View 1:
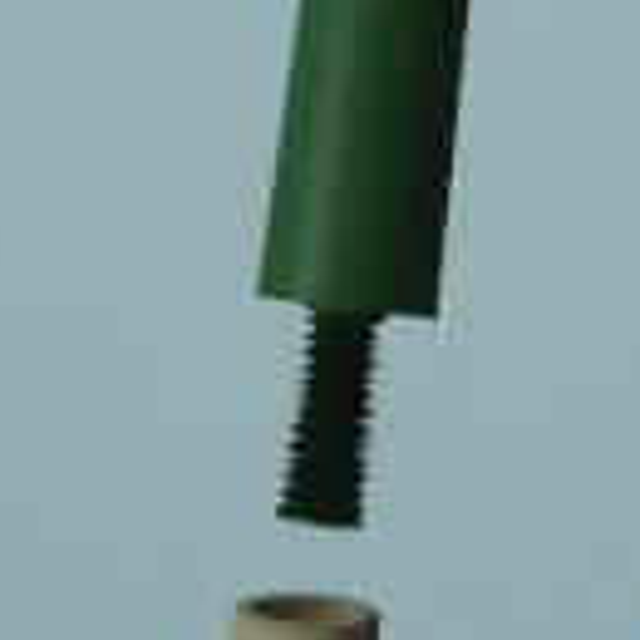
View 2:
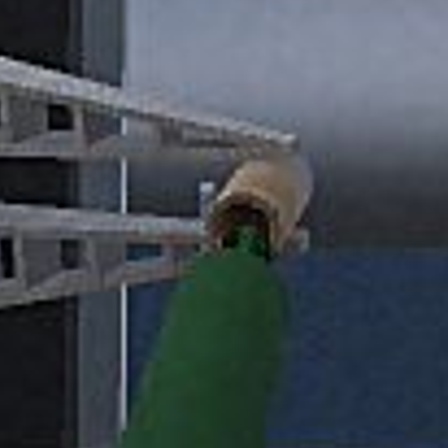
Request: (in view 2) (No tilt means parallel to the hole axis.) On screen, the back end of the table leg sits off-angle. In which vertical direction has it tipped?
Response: Down
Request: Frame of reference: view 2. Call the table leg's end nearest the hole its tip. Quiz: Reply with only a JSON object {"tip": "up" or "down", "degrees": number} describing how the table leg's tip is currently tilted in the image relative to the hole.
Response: {"tip": "up", "degrees": 4}
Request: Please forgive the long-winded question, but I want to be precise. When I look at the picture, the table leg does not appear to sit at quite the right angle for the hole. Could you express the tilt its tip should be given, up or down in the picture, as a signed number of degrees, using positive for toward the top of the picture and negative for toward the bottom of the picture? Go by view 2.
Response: -4°
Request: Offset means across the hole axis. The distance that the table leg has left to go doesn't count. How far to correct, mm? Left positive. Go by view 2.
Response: 2.5 mm
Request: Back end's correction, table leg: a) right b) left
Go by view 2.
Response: b
